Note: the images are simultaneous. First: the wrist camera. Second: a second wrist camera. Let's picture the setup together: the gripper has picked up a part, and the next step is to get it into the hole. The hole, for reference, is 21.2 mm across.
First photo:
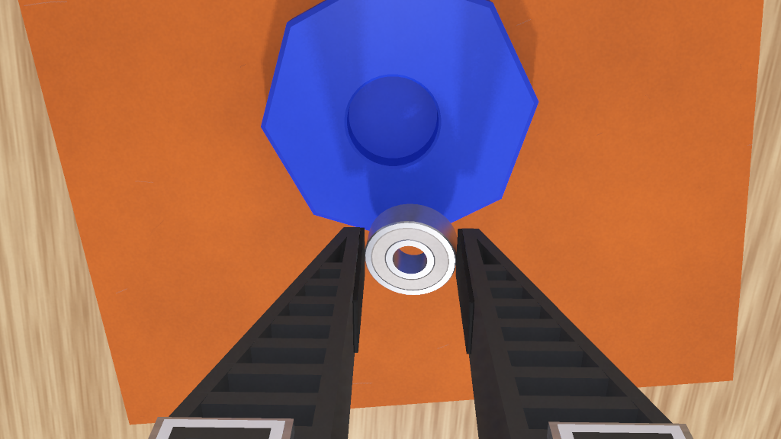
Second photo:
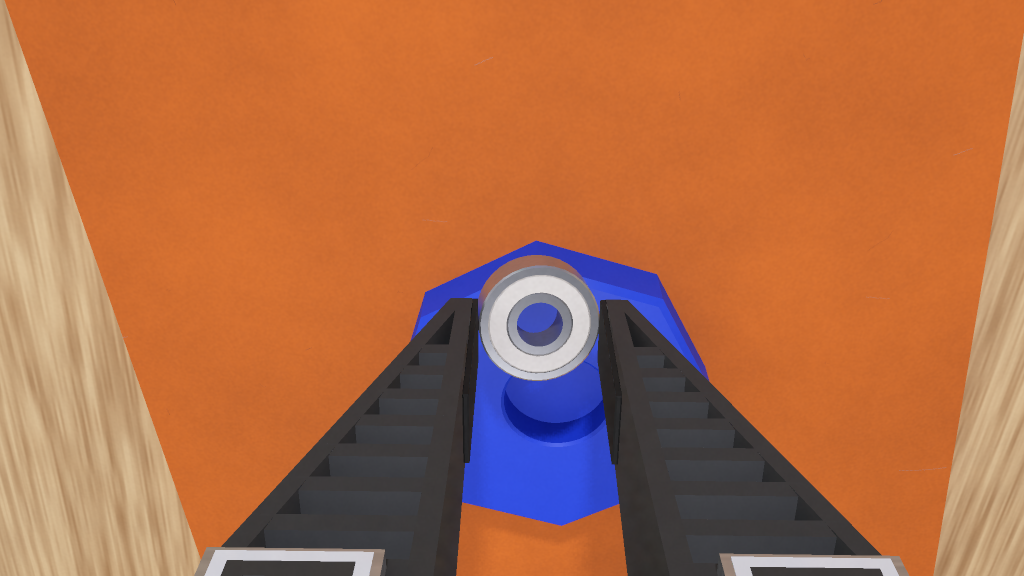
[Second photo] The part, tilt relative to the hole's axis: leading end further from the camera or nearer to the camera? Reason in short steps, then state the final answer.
Leading end at (534, 311)
10 mm back along its center line: (541, 330)
If it were straight, that would be at (535, 342)
The difference has a component of 11.3 px nearer to the camera
At about 5.03 px/mm, that's 11.3 / 5.03 = 2.2 mm
Its tail end leans asin(2.2 / 10) = 13° that way, so its leading end points further from the camera
=> Further
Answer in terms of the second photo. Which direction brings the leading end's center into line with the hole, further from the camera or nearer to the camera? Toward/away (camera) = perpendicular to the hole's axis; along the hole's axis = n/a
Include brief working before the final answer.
The second photo: leading end at (534, 311), hole at (557, 402)
The first photo: leading end at (412, 241), hole at (392, 122)
Let g be the gap along the axis, d the offset away from the second photo's camera, and s the offset to the right in the second photo
s ≈ -3.6 mm
In the second photo it looks -16.1 mm out along the axis: 0.6 g + 0.8 d + 0.01 s = -16.1
In the first photo it looks 27.1 mm out along the axis: 0.23 g - 0.97 d + 0.07 s = 27.1
Solving: g = 8.2 mm, d = -26.2 mm
=> Further
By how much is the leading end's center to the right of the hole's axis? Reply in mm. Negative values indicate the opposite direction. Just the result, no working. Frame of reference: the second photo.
-3.6
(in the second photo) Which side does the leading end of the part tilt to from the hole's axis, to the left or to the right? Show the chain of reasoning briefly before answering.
Leading end at (534, 311)
10 mm back along its center line: (541, 330)
If it were straight, that would be at (535, 342)
The difference has a component of 6.9 px to the right
At about 5.98 px/mm, that's 6.9 / 5.98 = 1.2 mm
Its tail end leans asin(1.2 / 10) = 7° that way, so its leading end points to the left
=> Left
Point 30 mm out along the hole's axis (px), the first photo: (391, 159)
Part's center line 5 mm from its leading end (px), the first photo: (410, 254)
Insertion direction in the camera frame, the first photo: [0.01, -0.36, 0.93]
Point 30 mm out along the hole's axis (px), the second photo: (562, 508)
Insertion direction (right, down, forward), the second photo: [0.01, -0.50, 0.87]
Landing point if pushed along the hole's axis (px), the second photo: (534, 288)
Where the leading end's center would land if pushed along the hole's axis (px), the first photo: (412, 228)
